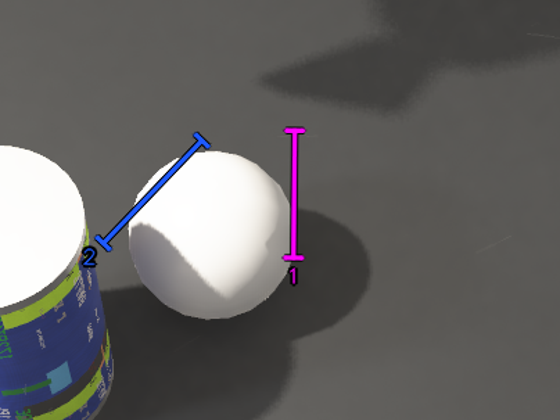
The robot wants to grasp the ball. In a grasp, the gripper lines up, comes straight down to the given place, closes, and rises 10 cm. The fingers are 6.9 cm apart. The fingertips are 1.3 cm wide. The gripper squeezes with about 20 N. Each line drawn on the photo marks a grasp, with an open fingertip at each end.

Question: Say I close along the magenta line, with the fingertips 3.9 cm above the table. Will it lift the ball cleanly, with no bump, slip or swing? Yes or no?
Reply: No
